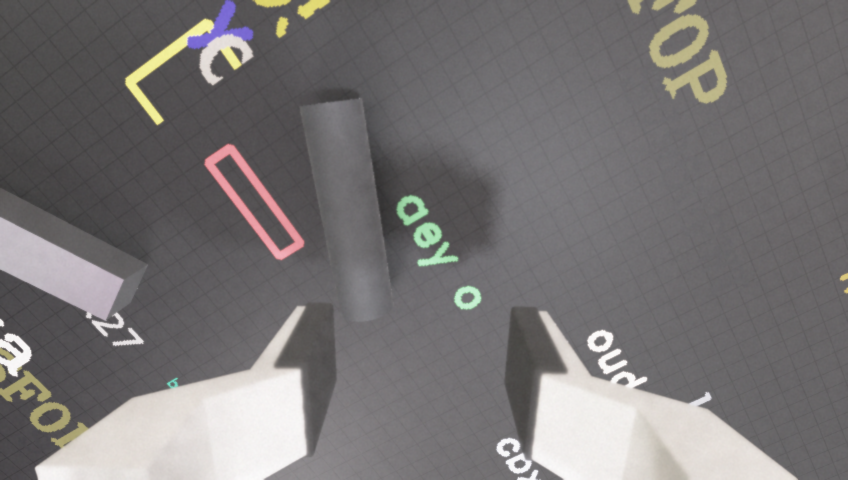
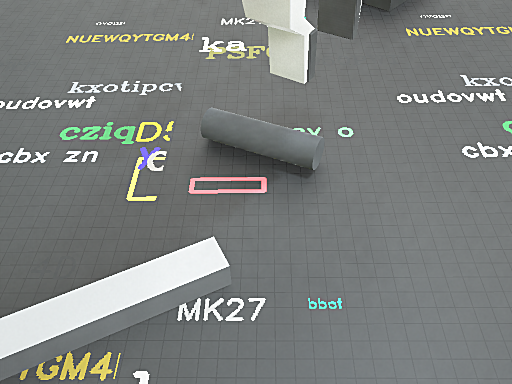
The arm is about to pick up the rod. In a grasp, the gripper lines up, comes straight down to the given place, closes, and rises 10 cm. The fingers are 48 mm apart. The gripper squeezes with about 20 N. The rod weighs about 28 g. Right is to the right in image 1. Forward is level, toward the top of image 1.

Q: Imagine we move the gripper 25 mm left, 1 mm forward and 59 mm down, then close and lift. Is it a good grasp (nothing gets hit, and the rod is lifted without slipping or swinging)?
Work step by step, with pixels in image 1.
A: Open fingertips: (301, 261) and (420, 263)
Their height above the table: 8 mm
Way in: clear.
The fingers overlap it by 14 mm from their tips.
Width at the pads: 24 mm
Once gripped, the pads press on it head-on.
Weight: about 28 g
Center of mass: (350, 213), 22 mm horizontally from the middle of where it's gripped
The pads can hold that.
Answer: Yes.
